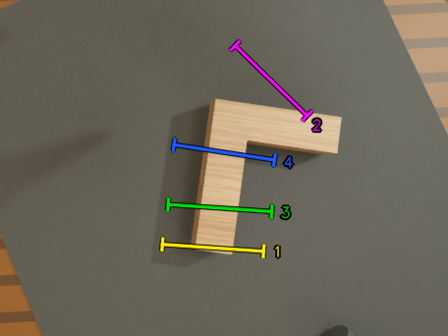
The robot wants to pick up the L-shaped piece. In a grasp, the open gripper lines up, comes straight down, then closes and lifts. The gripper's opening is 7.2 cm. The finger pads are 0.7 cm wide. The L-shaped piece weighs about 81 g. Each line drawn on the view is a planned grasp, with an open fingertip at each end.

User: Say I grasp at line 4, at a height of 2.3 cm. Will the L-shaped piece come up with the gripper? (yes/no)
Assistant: yes
